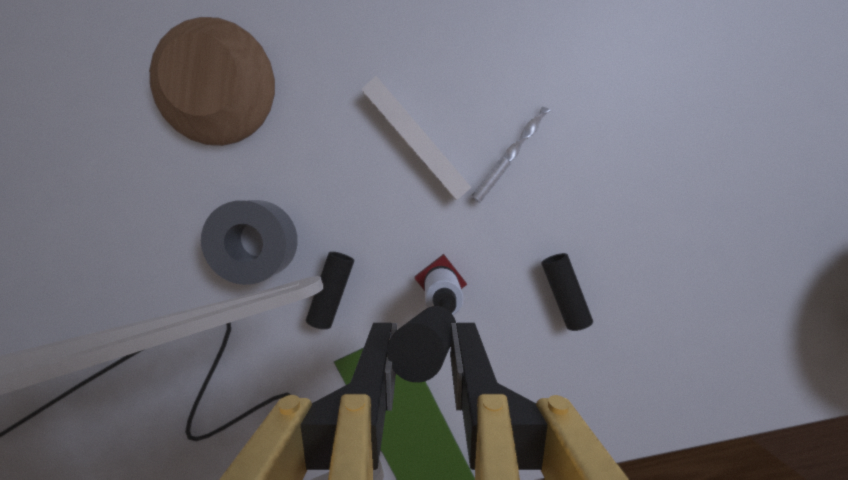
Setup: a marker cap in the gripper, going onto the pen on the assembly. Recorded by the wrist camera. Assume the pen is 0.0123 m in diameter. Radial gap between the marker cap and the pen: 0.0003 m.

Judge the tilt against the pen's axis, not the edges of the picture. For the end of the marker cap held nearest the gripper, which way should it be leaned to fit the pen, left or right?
right
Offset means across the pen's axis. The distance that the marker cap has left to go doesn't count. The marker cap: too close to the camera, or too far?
Too close
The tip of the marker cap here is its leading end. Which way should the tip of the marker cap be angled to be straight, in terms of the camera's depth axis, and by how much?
Toward the camera, 12°
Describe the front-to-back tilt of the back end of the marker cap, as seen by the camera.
Leaning toward the camera
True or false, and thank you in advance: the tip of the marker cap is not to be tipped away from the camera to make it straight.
True
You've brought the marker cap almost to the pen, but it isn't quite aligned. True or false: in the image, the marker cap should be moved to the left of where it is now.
False
